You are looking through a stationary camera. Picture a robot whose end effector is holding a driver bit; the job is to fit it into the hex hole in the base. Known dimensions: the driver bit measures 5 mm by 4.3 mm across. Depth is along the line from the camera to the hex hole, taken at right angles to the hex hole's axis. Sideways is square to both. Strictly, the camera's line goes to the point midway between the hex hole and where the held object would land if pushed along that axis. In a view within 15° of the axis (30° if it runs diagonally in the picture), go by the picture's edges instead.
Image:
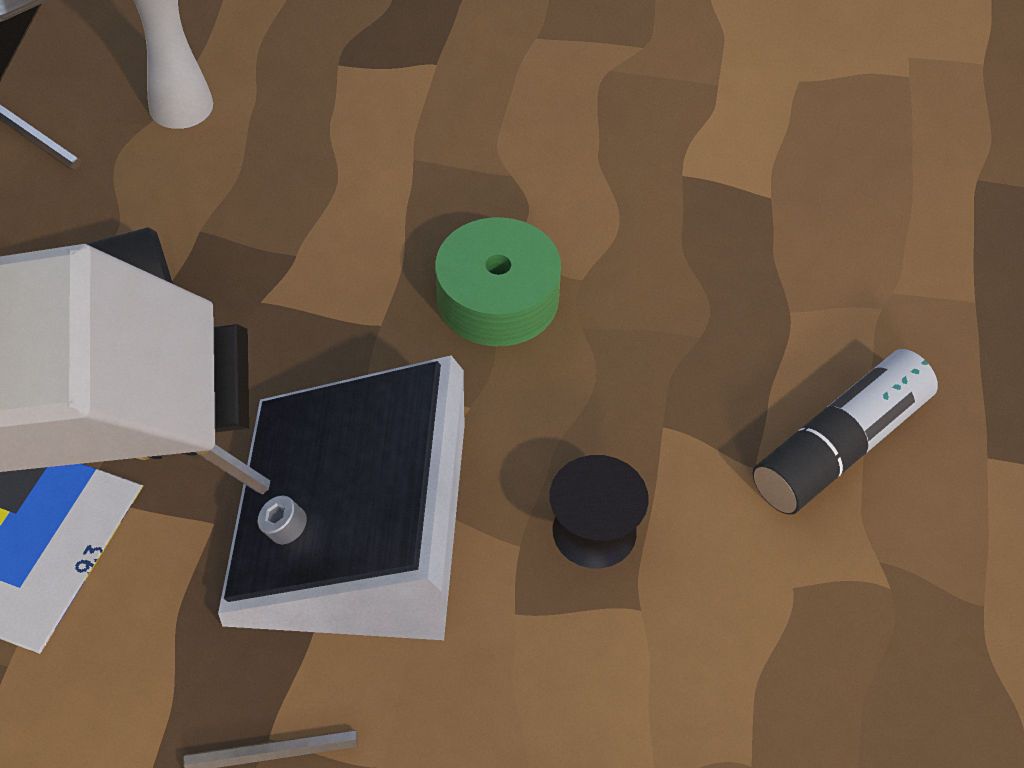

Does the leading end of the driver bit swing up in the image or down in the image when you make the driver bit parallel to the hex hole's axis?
Down

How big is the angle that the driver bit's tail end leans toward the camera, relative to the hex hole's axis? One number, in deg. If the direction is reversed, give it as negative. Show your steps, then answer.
If it were straight, the driver bit would be seen about 47° from end-on
It's seen about 55° from end-on
Its tail end leans 55 - 47 = 8° away from the camera, so its leading end points toward the camera
Answer: -8
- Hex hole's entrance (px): (275, 513)
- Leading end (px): (264, 487)
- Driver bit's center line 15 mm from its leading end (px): (226, 461)
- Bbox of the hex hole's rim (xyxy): [266, 505, 283, 522]
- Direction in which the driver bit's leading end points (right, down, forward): [0.58, 0.50, 0.65]
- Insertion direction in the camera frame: [0.42, 0.54, 0.72]

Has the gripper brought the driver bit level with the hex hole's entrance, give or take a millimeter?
No
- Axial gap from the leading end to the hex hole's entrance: 10.0 mm
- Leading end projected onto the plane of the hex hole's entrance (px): (284, 504)
